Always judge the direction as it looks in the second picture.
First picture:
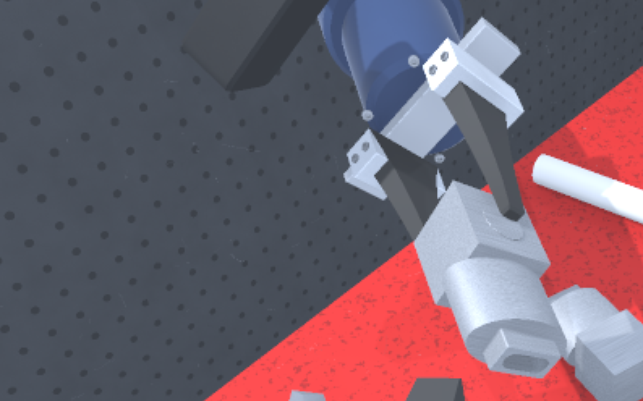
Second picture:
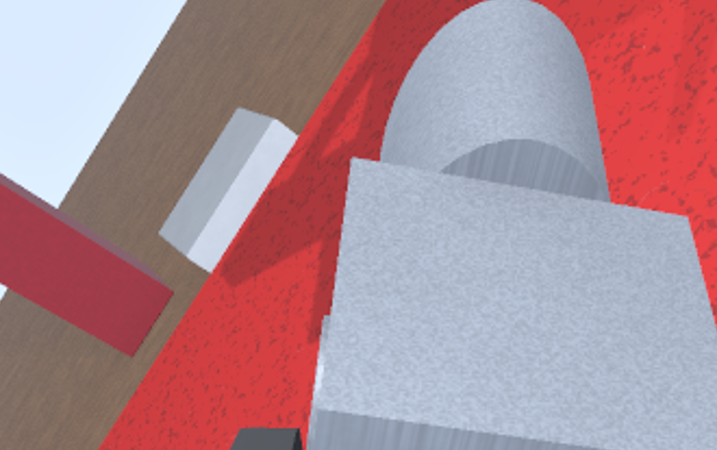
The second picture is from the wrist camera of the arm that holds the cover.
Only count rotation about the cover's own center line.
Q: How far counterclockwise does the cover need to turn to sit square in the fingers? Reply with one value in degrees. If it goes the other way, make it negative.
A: 11
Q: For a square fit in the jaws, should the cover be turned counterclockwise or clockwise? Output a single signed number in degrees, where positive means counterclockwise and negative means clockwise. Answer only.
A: 11
